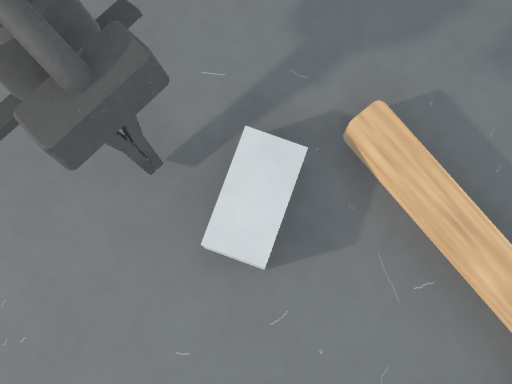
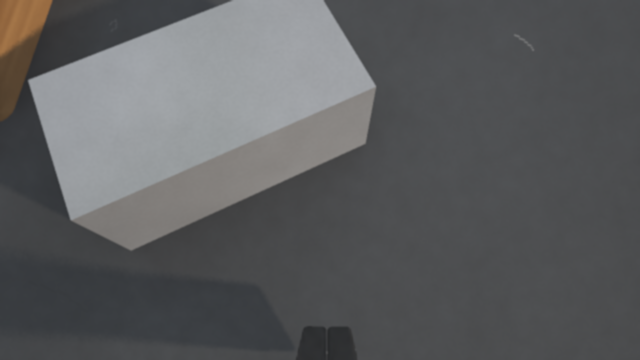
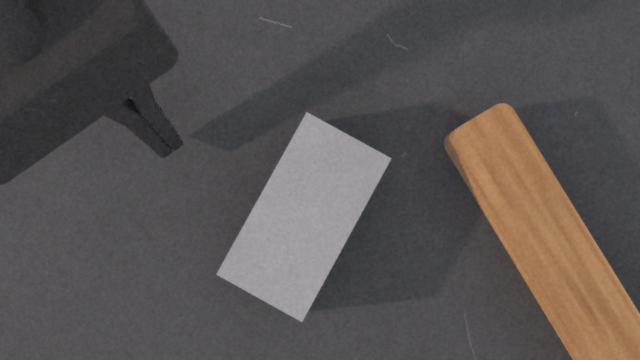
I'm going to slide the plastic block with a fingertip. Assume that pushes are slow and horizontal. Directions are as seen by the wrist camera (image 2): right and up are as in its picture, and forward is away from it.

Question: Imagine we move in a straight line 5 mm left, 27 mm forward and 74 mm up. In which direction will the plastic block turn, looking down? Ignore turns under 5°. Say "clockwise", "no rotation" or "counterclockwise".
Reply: counterclockwise
